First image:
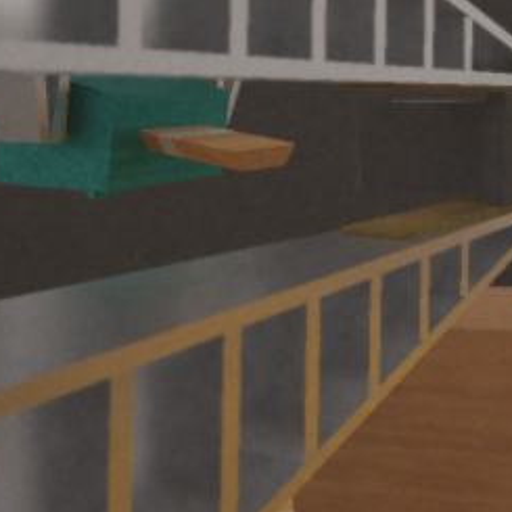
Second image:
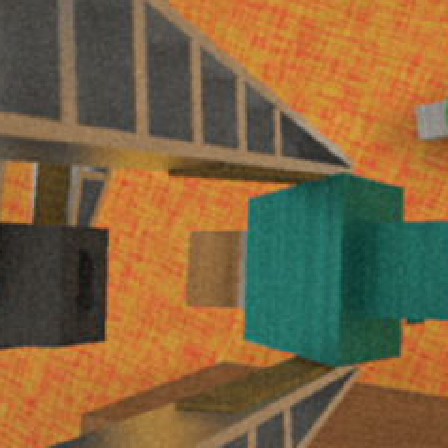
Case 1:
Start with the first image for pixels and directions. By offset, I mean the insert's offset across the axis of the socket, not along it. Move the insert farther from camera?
Yes
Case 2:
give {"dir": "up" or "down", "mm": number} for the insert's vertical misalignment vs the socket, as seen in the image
{"dir": "down", "mm": 3.5}
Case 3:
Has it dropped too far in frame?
Yes
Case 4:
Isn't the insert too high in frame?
No
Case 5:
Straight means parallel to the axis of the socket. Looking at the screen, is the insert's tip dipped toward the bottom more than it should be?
Yes
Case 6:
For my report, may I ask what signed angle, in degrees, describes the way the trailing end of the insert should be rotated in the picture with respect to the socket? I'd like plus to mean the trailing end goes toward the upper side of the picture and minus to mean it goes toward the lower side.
-8°
